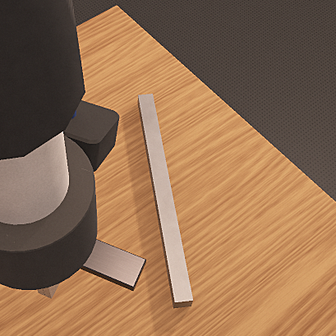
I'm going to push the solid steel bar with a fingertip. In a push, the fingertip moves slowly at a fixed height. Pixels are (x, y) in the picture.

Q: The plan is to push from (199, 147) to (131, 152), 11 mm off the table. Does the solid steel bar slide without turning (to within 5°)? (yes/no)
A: no
